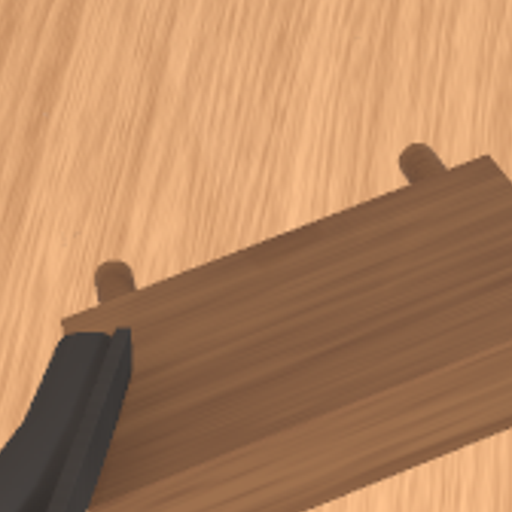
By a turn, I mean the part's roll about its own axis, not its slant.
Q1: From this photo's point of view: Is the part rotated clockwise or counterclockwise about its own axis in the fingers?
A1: Counterclockwise
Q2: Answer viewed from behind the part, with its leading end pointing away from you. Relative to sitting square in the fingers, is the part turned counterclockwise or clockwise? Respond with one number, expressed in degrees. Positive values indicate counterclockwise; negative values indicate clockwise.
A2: +17.9
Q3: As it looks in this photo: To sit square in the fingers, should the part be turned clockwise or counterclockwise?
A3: Clockwise
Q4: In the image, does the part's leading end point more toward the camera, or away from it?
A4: Away
